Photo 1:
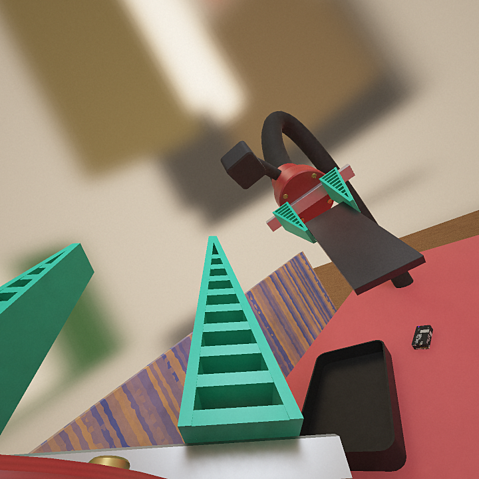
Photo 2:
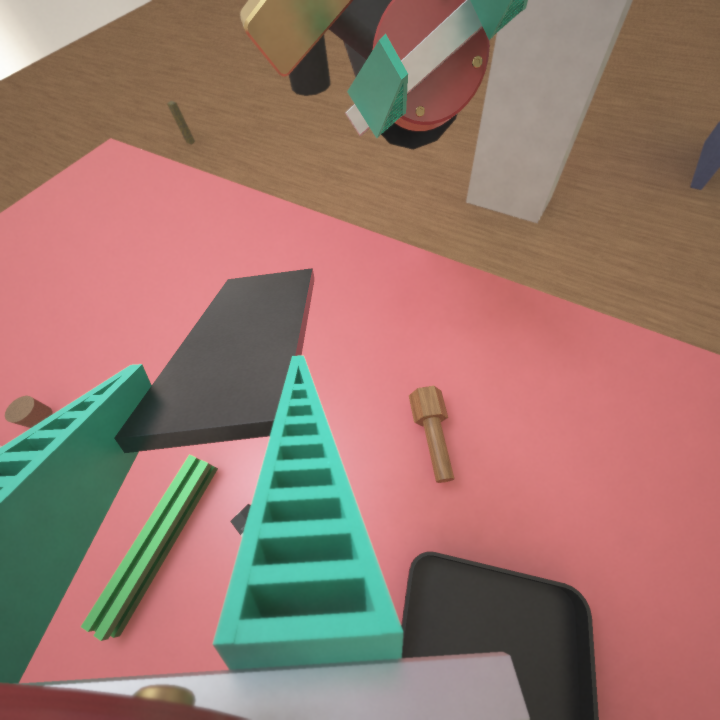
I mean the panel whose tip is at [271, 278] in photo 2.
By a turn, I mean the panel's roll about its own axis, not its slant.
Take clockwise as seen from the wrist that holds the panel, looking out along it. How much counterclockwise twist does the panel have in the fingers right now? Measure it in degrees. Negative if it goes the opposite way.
5
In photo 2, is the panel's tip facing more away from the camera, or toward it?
Away
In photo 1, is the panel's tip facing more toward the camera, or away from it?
Toward
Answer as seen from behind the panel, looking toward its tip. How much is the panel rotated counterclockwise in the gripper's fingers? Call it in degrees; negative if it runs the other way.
5
